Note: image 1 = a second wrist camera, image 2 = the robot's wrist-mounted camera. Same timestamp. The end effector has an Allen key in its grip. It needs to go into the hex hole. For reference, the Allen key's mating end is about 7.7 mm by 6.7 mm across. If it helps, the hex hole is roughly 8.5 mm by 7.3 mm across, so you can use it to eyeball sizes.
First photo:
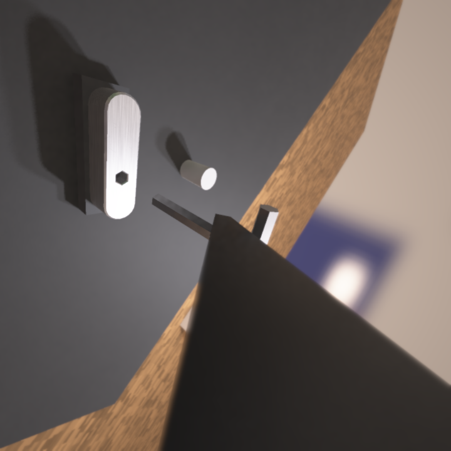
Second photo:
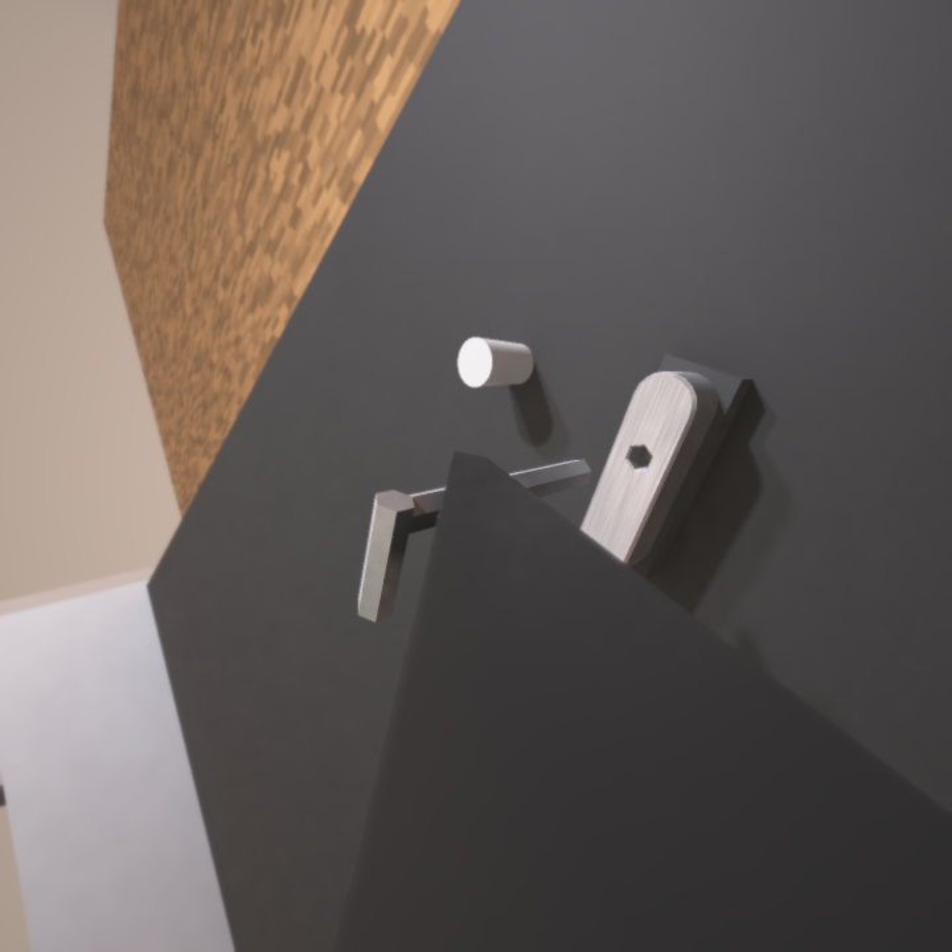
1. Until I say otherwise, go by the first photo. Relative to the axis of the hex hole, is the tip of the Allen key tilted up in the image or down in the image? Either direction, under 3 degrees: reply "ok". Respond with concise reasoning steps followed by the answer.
Tip at x=156, y=199
30 mm back along its center line: x=195, y=223
If it were straight, that would be at x=195, y=223
The difference has a component of 0.1 px up in the image
At about 2.1 px/mm, that's 0.1 / 2.1 = 0.0 mm
Its back end leans asin(0.0 / 30) = 0° that way
Answer: ok
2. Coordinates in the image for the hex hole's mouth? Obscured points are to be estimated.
x=122, y=178
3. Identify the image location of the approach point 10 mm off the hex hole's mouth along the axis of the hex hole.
x=131, y=183
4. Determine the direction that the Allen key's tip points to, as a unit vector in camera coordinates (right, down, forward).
[-0.77, -0.43, 0.48]
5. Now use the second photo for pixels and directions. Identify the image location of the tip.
x=580, y=471
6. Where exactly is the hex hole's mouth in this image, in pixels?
x=638, y=458
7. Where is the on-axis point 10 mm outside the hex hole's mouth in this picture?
x=623, y=461
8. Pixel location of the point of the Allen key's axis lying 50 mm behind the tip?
x=443, y=505
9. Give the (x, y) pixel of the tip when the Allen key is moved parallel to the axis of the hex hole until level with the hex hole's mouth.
x=639, y=457
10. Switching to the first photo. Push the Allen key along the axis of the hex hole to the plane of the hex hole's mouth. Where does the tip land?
x=121, y=178
